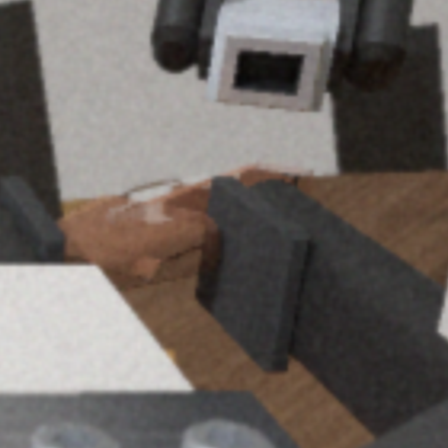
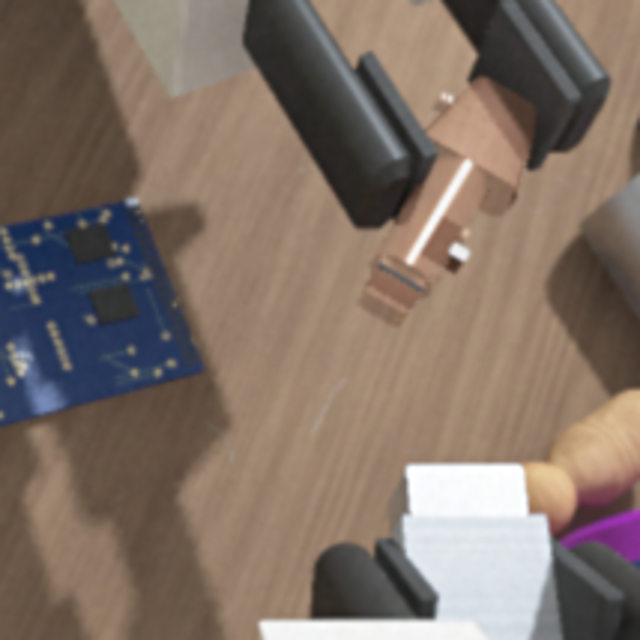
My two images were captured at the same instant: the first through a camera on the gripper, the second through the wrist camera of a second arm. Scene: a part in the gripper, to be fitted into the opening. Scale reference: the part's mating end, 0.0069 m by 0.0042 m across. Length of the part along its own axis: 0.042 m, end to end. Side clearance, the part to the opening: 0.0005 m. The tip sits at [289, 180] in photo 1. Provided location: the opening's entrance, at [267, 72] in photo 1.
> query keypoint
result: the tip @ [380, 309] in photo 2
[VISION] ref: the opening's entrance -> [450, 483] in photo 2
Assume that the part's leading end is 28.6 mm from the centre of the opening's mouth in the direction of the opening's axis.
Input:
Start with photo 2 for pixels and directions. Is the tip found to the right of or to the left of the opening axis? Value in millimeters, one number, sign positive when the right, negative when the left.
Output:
-6.5
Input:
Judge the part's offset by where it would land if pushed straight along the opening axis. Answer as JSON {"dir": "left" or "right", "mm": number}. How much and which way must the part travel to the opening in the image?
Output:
{"dir": "right", "mm": 6.5}
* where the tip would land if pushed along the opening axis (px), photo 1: [295, 121]
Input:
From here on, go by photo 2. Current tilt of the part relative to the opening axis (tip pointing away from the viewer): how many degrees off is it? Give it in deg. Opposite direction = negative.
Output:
-12
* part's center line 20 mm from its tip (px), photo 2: [442, 206]
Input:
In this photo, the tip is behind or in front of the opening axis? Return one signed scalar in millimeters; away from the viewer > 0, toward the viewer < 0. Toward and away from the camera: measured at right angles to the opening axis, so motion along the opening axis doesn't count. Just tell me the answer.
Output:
4.9
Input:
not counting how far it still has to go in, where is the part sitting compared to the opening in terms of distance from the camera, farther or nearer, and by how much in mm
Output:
farther, 4.9 mm
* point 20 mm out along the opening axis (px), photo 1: [260, 106]
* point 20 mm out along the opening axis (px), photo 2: [435, 338]
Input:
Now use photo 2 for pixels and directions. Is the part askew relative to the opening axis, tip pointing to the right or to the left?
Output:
left
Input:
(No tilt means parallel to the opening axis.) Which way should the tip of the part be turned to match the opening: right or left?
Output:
Right
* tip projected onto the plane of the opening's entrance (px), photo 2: [398, 505]
